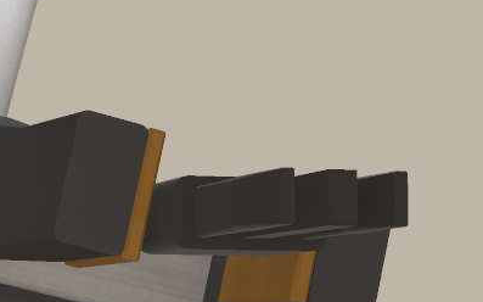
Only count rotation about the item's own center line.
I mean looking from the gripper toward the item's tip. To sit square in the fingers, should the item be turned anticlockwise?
yes
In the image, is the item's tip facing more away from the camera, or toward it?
toward
